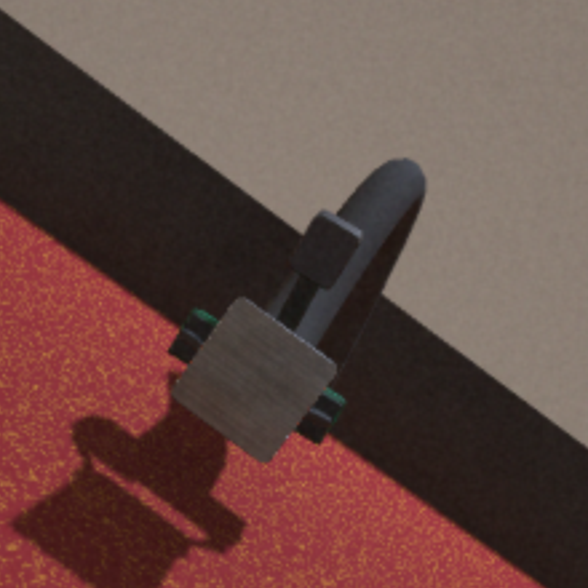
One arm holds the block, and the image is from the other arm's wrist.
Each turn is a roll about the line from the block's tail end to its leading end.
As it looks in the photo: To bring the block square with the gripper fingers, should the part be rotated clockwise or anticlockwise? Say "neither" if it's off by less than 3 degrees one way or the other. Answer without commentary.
Anticlockwise
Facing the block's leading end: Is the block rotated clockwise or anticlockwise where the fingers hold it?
Clockwise
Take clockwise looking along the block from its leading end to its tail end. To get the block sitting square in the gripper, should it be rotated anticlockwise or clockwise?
Anticlockwise
